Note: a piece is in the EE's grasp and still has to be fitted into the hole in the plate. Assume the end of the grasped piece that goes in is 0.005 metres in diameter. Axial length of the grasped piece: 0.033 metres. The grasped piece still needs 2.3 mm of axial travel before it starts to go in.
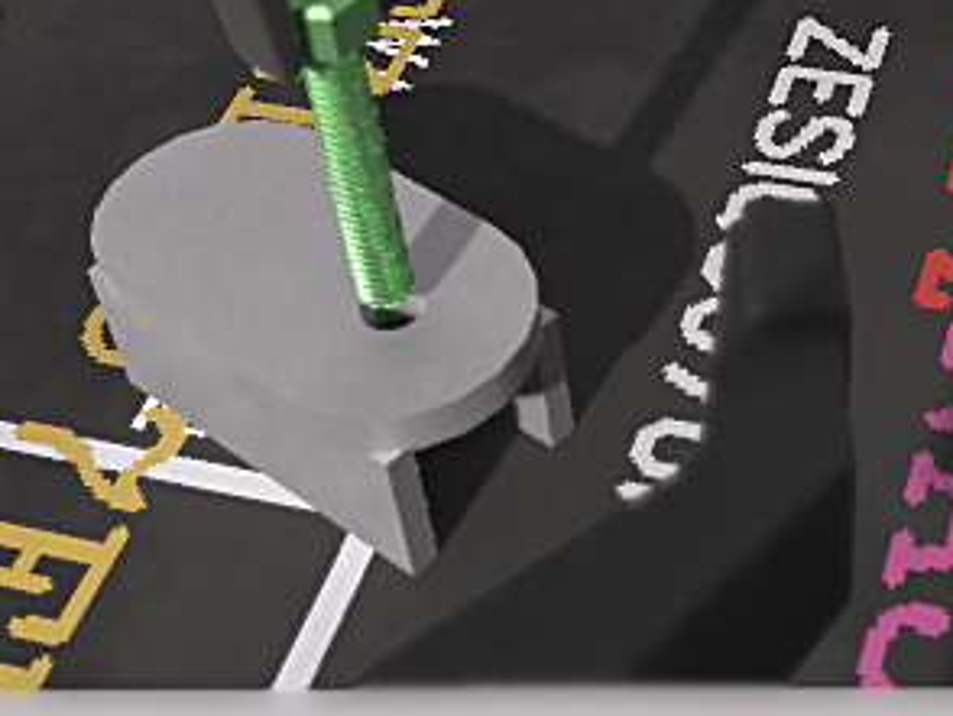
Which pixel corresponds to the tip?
(387, 289)
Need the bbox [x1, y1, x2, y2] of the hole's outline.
[359, 284, 423, 330]
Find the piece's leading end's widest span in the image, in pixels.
57
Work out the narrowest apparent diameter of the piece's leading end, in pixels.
39
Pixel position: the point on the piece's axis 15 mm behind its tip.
(356, 158)
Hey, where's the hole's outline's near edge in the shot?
(396, 329)
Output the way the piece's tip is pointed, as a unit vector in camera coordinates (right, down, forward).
[0.07, 0.70, 0.71]
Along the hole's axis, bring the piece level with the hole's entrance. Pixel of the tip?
(391, 307)
